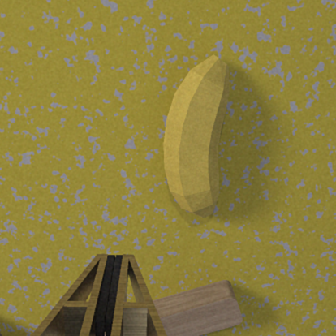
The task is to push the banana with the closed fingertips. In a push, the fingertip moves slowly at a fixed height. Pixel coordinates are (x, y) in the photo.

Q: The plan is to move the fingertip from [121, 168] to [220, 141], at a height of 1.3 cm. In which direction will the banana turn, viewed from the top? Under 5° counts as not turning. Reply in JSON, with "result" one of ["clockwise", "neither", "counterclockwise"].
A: {"result": "counterclockwise"}
